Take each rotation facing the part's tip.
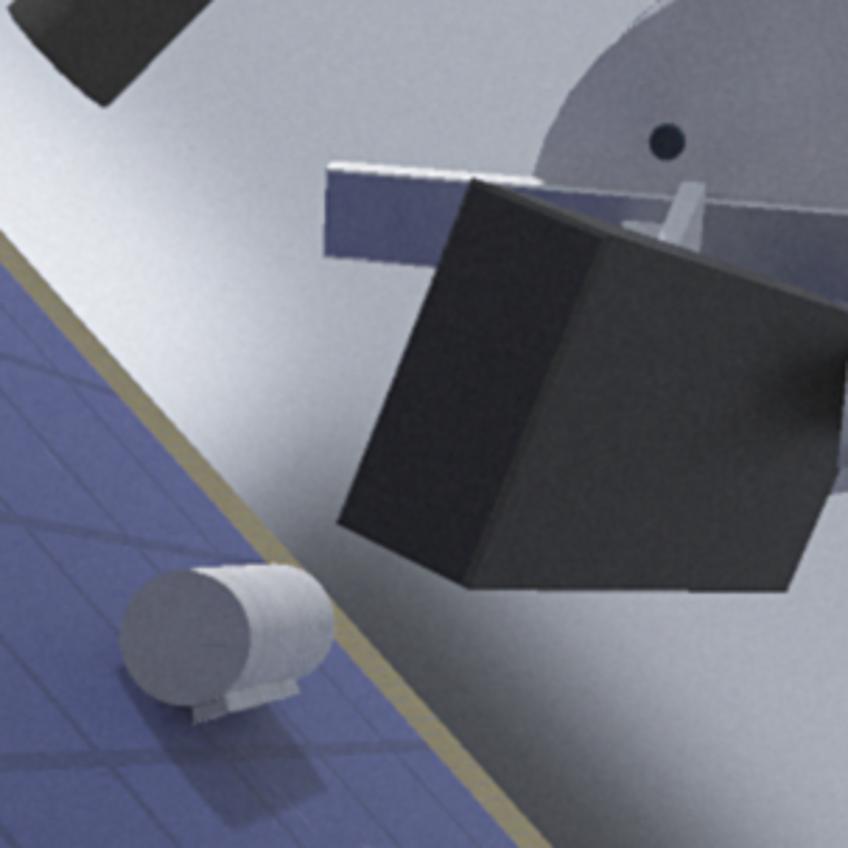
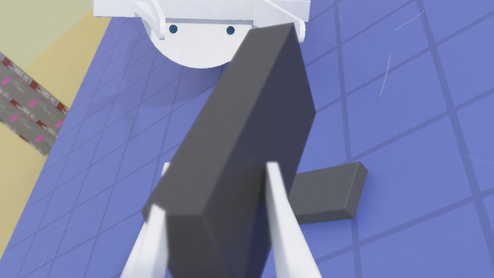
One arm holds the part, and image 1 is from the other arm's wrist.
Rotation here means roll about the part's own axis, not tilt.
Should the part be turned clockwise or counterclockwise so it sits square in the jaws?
counterclockwise
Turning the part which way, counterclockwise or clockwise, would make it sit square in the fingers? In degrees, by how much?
17.7 degrees counterclockwise
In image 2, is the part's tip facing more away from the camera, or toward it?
away
